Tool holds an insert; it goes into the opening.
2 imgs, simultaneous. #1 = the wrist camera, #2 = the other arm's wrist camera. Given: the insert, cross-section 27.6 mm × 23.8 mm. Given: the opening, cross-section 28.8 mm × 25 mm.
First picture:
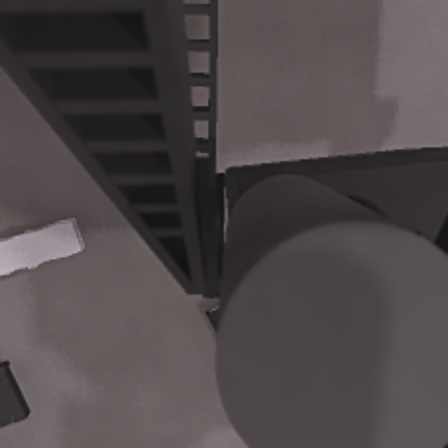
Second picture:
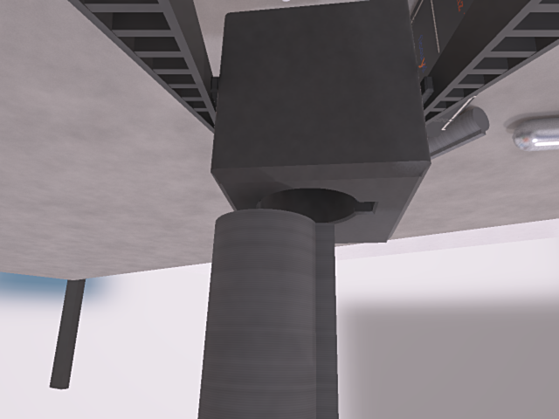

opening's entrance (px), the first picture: (335, 261)
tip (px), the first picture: (287, 241)
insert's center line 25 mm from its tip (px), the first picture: (296, 258)
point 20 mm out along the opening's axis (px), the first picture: (349, 274)
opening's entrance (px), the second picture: (307, 210)
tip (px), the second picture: (266, 226)
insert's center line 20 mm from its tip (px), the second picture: (262, 313)
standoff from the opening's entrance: 6.1 mm
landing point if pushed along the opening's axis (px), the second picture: (266, 202)
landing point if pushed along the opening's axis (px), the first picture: (285, 238)

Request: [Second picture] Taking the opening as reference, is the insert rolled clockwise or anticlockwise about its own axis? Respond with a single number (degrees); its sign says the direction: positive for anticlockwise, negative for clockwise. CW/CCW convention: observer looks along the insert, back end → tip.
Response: -4

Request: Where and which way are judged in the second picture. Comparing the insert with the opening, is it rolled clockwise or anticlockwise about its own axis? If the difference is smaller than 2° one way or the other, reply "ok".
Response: clockwise

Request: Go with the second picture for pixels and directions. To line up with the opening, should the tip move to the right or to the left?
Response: right

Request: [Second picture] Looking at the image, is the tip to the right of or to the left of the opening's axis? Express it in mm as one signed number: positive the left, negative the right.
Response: 10.1

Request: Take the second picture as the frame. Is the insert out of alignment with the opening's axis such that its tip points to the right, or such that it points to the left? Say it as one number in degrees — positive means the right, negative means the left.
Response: 1

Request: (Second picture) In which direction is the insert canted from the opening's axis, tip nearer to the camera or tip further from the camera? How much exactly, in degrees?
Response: nearer, 1°

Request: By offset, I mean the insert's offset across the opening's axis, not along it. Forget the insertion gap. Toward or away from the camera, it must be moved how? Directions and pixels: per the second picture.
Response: Away from the camera
